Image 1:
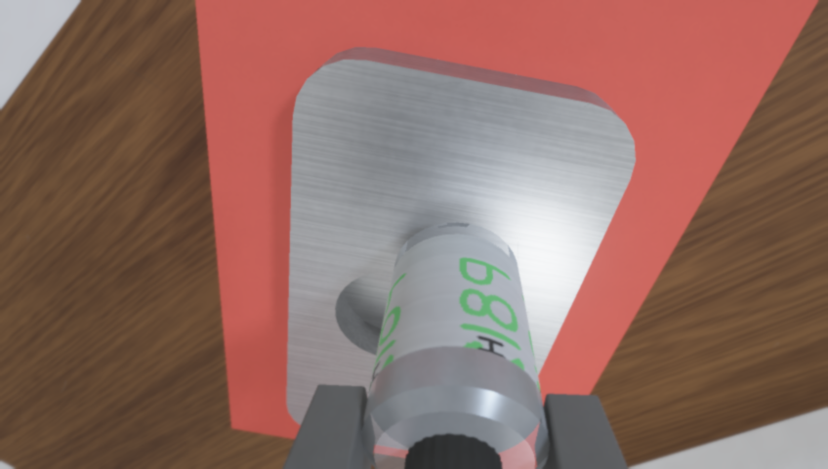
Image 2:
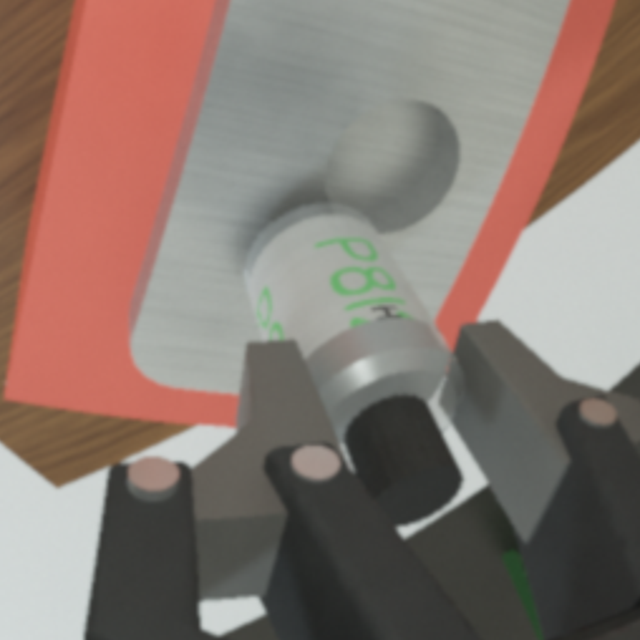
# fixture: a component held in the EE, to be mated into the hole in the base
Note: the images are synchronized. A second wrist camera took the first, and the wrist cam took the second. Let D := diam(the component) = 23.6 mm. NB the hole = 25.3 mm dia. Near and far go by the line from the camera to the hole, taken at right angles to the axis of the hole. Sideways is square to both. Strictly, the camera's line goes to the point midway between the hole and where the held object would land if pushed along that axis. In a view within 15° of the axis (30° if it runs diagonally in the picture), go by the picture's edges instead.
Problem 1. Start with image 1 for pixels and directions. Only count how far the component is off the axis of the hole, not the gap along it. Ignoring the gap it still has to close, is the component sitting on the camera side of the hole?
Yes
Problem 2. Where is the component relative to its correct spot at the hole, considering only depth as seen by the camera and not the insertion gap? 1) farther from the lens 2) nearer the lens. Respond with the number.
2
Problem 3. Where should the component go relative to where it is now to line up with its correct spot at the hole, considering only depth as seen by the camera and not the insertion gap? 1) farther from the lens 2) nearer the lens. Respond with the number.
1
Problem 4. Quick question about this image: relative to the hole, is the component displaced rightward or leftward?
It's displaced rightward.
